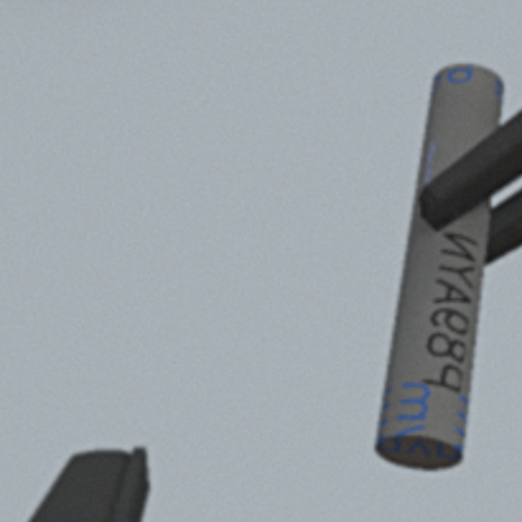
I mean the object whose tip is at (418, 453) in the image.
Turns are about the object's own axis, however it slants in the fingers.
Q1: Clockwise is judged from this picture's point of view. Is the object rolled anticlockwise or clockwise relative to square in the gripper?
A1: Clockwise
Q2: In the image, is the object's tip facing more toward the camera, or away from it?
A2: Toward
